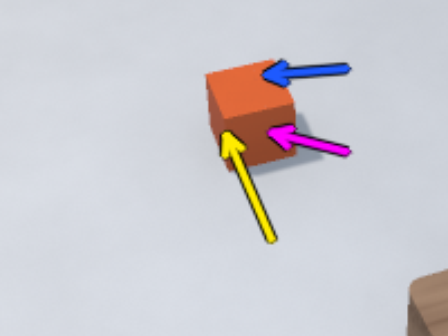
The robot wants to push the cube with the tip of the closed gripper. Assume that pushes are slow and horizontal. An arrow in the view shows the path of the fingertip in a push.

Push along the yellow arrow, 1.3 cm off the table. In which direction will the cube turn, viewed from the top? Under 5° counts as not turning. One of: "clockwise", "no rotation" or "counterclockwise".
clockwise
